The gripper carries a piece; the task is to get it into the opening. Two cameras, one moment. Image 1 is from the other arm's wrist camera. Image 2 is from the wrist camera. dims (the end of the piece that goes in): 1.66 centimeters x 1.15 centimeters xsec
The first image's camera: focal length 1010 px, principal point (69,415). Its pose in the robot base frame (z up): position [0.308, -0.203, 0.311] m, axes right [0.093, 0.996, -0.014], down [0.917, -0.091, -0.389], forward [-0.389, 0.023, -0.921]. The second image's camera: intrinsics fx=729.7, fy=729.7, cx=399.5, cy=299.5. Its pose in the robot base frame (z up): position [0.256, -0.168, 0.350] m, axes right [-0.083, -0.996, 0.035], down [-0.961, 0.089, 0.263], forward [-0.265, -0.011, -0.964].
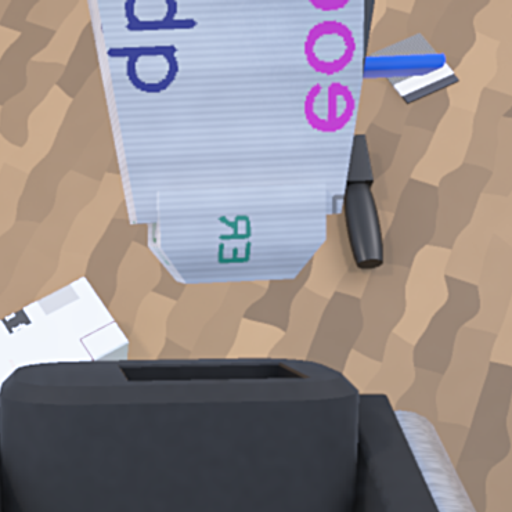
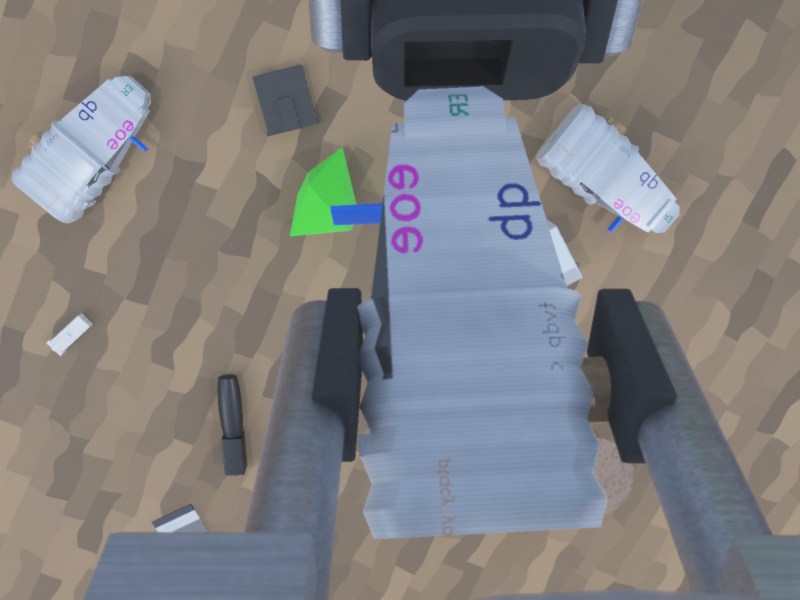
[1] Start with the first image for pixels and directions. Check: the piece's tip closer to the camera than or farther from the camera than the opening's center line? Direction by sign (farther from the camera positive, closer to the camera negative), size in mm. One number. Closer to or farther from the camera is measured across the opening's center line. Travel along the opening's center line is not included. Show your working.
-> The first image: tip at (233,279), opening at (208,371)
The second image: tip at (449,100), opening at (455,65)
Let g be the gap along the axis, d the offset away from the first image's camera, and s the offset to the right in the first image
s ≈ 2.5 mm
In the first image it looks 9.7 mm out along the axis: 0.99 g + 0.13 d = 9.7
In the second image it looks 5.8 mm out along the axis: 0.82 g + 0.55 d - 0.15 s = 5.8
Solving: g = 10.3 mm, d = -4.2 mm
=> -4.2
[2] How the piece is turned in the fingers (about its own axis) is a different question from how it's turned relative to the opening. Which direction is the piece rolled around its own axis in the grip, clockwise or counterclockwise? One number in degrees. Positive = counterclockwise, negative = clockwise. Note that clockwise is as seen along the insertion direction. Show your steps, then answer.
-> Across its tip, its midline runs from (181,282) to (285,277)
Square in the fingers, that would run from (181,282) to (285,277)
So it's rolled about 0°
=> 0
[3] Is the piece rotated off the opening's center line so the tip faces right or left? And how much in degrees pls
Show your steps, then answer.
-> Tip at (233,279)
20 mm back along its center line: (229,84)
If it were straight, that would be at (235,84)
The difference has a component of 6.5 px left
At about 9.82 px/mm, that's 6.5 / 9.82 = 0.7 mm
Its back end leans asin(0.7 / 20) = 2° that way, so its tip points right
=> 2° right
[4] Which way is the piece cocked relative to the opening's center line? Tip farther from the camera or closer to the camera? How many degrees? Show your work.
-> If it were straight, the piece would be seen about 88° from end-on
It's seen about 87° from end-on
Its back end leans 88 - 87 = 1° closer to the camera, so its tip points farther from the camera
=> 1° farther
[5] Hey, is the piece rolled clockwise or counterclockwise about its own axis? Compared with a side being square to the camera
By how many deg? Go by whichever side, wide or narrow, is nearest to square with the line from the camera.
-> 11° counterclockwise
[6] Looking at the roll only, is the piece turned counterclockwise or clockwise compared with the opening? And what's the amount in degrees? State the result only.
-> 0°
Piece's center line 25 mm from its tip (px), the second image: (460,231)
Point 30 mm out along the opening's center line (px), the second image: (462,212)
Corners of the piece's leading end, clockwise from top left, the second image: (418,89), (483,86), (479,110), (418,113)
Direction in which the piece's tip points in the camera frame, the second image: [-0.05, -0.95, 0.30]
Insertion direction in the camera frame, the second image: [-0.02, -0.95, 0.30]
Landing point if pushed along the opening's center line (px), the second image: (447,50)
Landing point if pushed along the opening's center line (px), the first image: (232,375)
